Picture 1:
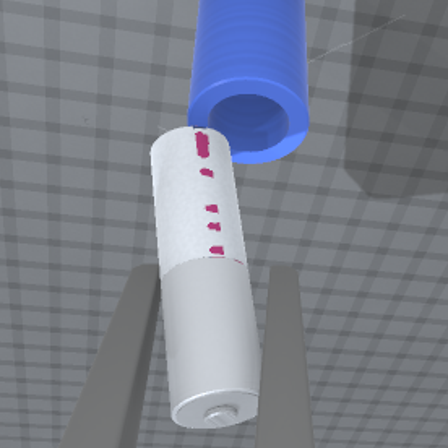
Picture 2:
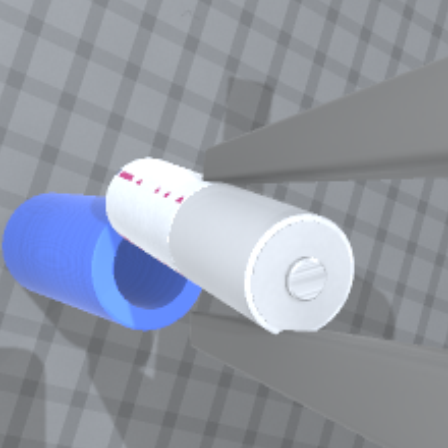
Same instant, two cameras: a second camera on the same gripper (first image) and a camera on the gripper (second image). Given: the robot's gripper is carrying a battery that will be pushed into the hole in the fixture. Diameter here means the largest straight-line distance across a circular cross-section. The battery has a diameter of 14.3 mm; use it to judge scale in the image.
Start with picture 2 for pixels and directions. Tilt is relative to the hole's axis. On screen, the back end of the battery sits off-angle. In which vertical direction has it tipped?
Down
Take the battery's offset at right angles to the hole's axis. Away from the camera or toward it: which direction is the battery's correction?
Away from the camera.
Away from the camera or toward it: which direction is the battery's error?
Toward the camera.
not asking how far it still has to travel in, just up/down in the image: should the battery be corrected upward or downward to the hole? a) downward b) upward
a
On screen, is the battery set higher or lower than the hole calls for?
higher
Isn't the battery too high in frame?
Yes
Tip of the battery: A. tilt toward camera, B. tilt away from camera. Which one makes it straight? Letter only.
A
